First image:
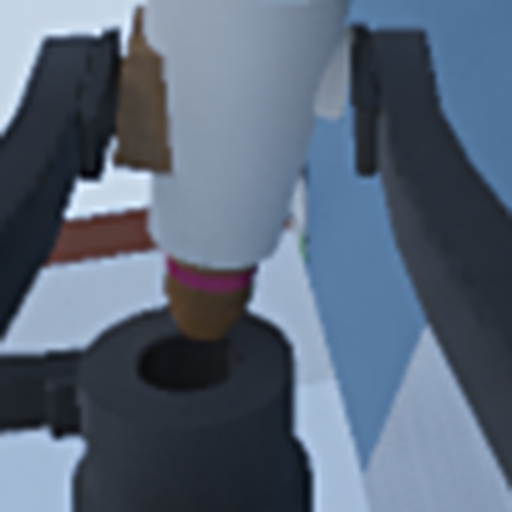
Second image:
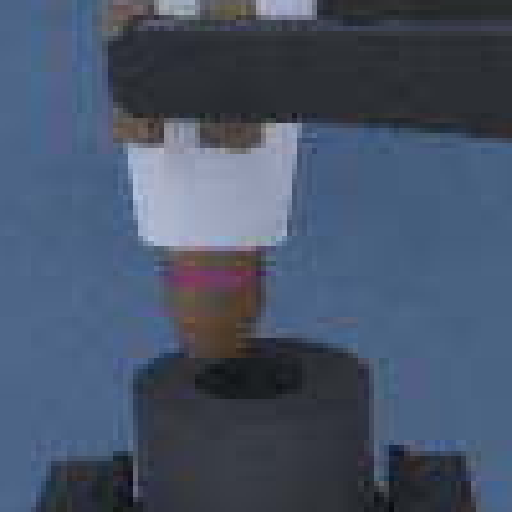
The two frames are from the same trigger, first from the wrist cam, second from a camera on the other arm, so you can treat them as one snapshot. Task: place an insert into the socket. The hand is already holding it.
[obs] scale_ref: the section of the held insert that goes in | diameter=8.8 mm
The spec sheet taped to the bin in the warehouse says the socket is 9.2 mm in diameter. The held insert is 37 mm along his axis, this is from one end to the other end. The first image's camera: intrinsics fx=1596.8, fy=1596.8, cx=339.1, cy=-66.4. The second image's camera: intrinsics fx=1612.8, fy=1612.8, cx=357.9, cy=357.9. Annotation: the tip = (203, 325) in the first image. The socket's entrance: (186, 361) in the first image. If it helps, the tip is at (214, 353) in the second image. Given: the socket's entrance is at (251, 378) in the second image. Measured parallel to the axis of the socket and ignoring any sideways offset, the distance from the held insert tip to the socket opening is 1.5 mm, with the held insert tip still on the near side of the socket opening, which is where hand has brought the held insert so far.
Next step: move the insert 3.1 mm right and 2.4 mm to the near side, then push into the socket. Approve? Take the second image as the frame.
Not yet. Tilt the insert's back end 2° left and 8° to the near side, pivoting on its tip. Then make that move, and push it straight in.
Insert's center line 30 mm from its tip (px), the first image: (241, 37)
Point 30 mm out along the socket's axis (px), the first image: (172, 67)
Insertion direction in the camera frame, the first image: [0.01, 0.94, 0.33]
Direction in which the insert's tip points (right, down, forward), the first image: [-0.14, 0.94, 0.32]
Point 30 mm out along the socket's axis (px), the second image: (235, 23)
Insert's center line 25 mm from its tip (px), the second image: (211, 58)
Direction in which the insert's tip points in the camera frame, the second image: [-0.01, 0.98, 0.22]
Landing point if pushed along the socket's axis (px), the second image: (215, 369)
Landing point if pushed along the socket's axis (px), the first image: (204, 338)
